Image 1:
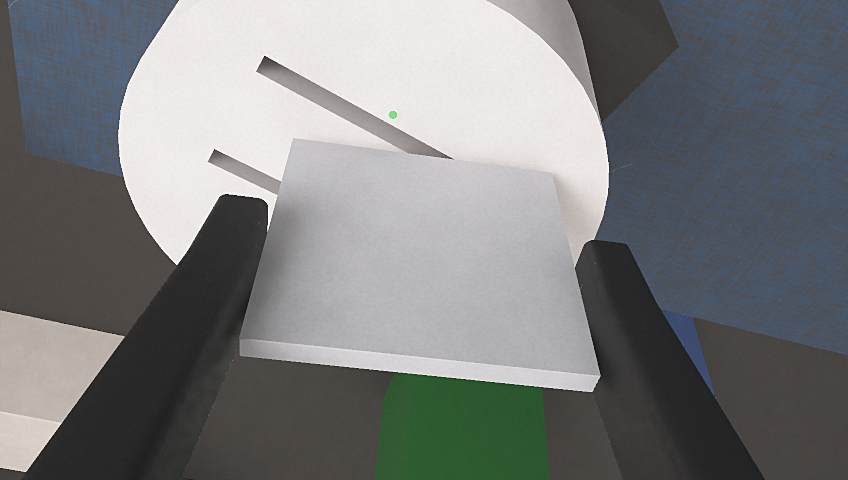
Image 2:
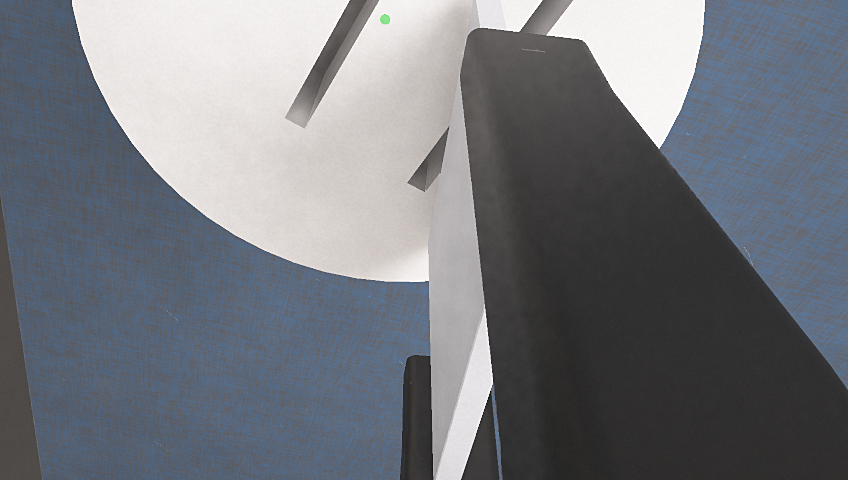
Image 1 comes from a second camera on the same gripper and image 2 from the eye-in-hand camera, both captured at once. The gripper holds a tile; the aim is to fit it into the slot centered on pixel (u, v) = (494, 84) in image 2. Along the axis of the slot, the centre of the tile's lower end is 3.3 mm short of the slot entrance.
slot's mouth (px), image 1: (381, 129)
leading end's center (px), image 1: (423, 162)
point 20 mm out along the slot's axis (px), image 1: (373, 182)
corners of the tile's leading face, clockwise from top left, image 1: (293, 137), (551, 172), (546, 187), (292, 153)
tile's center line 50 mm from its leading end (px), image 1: (422, 309)
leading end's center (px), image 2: (458, 134)
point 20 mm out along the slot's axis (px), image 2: (495, 135)
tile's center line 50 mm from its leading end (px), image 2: (473, 308)
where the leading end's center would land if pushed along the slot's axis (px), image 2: (459, 126)
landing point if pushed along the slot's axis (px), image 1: (423, 154)
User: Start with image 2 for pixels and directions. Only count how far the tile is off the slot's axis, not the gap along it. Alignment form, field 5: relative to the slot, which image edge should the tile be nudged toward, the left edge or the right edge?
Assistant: Right edge
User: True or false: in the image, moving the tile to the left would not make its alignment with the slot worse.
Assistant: False
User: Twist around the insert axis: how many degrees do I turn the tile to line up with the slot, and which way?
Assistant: 24°, clockwise
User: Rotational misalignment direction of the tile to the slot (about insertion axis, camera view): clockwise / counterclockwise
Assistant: counterclockwise
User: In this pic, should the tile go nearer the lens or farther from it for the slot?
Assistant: Nearer
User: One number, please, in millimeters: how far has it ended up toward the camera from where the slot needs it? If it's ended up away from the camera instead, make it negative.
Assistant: -10.0 mm
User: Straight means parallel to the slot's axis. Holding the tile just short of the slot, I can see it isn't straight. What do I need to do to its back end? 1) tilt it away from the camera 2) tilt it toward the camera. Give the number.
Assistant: 2
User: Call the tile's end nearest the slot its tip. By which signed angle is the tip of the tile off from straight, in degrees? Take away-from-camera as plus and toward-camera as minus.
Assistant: -3°
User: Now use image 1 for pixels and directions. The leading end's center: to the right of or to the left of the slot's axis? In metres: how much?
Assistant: right, 0.0109 m
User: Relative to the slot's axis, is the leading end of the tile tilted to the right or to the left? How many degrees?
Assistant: left, 2 degrees
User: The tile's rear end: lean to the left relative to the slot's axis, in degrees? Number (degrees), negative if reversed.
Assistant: -2
